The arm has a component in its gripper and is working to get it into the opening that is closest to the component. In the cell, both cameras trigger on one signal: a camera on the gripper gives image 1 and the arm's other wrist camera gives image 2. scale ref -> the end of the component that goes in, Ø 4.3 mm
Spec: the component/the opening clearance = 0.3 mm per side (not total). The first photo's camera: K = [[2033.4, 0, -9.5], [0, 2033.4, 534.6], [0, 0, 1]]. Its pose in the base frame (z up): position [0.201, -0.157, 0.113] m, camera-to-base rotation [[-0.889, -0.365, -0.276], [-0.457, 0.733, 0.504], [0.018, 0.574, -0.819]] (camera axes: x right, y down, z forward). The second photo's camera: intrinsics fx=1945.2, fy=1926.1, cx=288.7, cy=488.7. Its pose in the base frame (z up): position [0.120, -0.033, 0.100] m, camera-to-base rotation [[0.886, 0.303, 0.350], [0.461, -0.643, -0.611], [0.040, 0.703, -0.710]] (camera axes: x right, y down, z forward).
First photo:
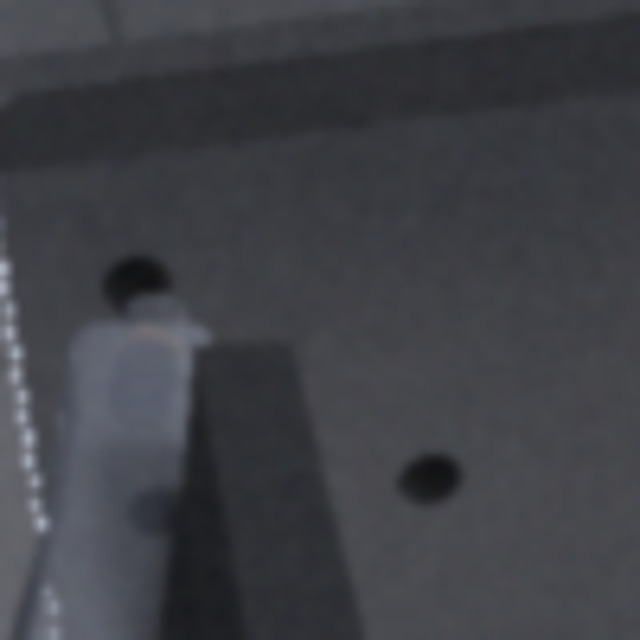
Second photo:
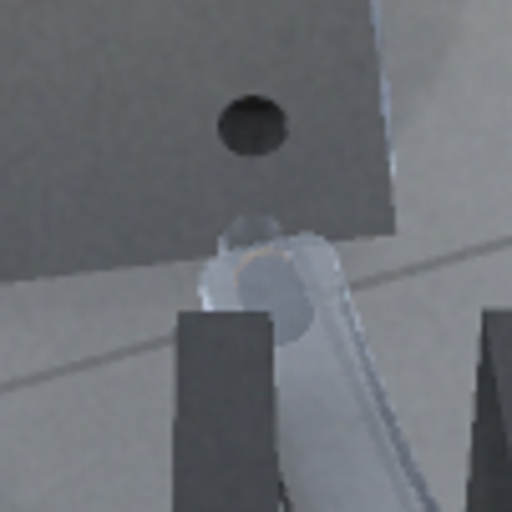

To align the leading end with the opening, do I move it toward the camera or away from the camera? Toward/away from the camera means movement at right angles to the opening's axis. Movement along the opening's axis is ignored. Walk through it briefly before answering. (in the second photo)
The second photo: leading end at (250,239), opening at (253,127)
The first photo: leading end at (156,319), opening at (136,286)
Let g be the gap along the axis, d the offset away from the second photo's camera, and s the offset to the right in the second photo
s ≈ -0.4 mm
In the second photo it looks 7.6 mm out along the axis: 0.49 g + 0.87 d = 7.6
In the first photo it looks 2.4 mm out along the axis: 0.55 g - 0.82 d - 0.14 s = 2.4
Solving: g = 9.4 mm, d = 3.4 mm
Final answer: Toward

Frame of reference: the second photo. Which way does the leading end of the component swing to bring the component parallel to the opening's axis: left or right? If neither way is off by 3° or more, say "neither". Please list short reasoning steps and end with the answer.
Leading end at (250,239)
20 mm back along its center line: (320,414)
If it were straight, that would be at (254,416)
The difference has a component of 65.4 px right
At about 16.48 px/mm, that's 65.4 / 16.48 = 4.0 mm
Its tail end leans asin(4.0 / 20) = 12° that way, so its leading end points left
Final answer: Right
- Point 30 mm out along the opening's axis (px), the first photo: (178,558)
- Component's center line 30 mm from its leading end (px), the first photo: (98,612)
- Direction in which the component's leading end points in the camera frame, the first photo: [0.17, -0.62, 0.76]
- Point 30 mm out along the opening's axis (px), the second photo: (260,376)
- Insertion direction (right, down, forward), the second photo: [-0.03, -0.64, 0.77]
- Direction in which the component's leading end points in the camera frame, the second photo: [-0.23, -0.63, 0.74]
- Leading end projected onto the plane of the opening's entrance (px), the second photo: (248,169)
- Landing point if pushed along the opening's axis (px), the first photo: (144,244)
